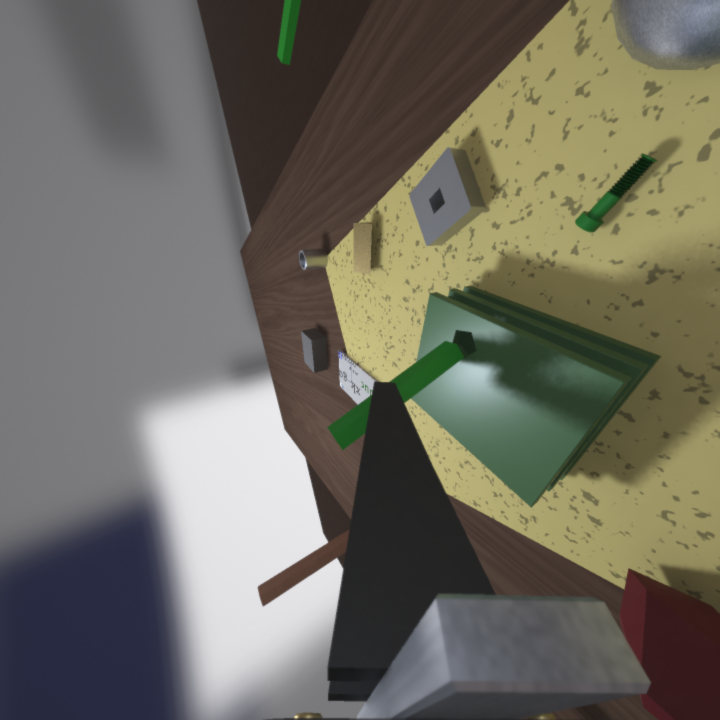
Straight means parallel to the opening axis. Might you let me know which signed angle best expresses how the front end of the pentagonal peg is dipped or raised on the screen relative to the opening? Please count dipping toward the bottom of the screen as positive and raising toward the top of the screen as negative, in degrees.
-16°
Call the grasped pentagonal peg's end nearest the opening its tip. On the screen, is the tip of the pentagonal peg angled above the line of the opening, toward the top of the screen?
Yes
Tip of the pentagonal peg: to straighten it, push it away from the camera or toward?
Away
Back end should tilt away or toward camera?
toward
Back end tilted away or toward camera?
away
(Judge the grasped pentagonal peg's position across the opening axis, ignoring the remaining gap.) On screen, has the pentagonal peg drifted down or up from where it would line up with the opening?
Down
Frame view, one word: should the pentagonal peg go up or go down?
up
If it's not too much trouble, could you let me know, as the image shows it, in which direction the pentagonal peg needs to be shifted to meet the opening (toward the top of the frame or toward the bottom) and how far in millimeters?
Toward the top of the frame, 2 mm
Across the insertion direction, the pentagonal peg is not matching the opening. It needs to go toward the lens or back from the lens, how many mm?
Toward the lens, 6 mm.
